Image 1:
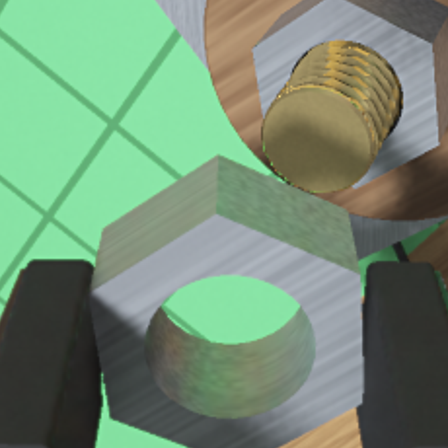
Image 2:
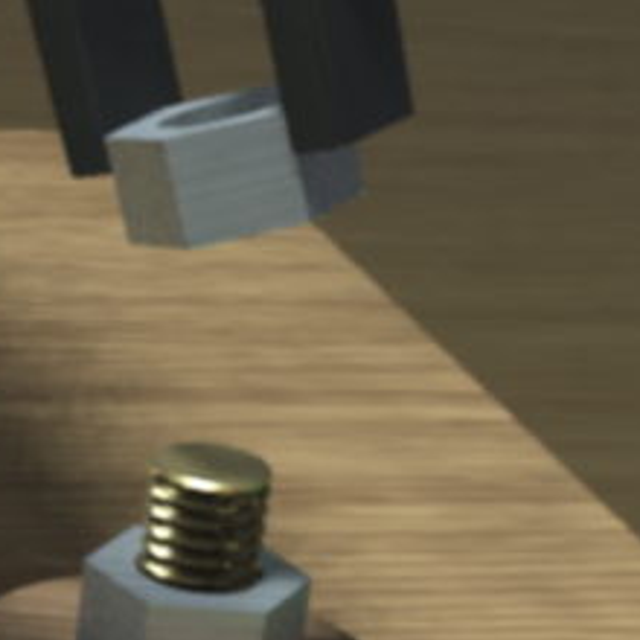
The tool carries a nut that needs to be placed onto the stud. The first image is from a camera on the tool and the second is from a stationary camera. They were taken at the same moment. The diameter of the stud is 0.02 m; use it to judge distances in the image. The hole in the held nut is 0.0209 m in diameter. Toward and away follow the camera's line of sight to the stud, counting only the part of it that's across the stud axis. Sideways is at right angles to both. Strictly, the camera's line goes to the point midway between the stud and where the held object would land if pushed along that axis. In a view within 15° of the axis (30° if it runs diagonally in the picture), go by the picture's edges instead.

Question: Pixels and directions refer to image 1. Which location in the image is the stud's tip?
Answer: [315, 143]
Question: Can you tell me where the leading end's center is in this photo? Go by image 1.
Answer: [230, 279]
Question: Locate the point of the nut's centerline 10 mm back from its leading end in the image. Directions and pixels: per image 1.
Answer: [230, 318]
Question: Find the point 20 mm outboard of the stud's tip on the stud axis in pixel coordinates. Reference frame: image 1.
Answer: [277, 203]
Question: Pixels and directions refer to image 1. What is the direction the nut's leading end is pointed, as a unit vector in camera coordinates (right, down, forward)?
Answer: [0.00, -0.51, 0.86]
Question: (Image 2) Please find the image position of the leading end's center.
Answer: [246, 218]
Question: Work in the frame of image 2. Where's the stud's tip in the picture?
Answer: [213, 463]
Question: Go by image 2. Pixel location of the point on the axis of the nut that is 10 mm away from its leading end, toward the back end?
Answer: [232, 155]
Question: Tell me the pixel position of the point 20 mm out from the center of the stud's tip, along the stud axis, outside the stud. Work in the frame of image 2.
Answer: [229, 344]
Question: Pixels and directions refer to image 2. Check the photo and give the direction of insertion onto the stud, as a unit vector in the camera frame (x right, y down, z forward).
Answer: [-0.10, 0.90, 0.43]
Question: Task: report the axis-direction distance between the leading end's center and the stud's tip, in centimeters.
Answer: 4.0
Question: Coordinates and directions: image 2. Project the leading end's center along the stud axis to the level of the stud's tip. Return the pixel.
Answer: [213, 463]
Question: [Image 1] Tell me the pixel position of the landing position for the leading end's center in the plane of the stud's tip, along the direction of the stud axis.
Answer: [315, 143]
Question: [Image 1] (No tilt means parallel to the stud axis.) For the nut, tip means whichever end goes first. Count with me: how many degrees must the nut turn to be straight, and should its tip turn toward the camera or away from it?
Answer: 14 degrees, toward the camera.
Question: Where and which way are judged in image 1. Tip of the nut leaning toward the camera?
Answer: No
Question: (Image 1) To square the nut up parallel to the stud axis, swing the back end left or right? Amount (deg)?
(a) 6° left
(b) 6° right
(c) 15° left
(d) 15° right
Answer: c
